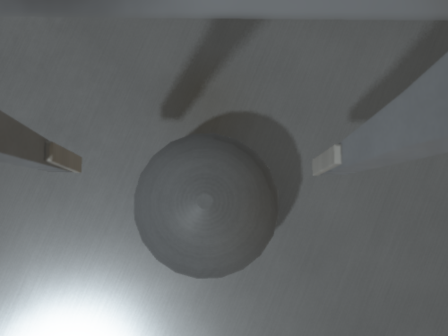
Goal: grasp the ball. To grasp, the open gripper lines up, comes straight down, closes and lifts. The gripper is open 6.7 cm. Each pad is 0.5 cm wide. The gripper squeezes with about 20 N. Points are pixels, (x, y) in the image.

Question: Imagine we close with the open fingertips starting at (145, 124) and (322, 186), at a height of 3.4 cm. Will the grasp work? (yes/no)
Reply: no
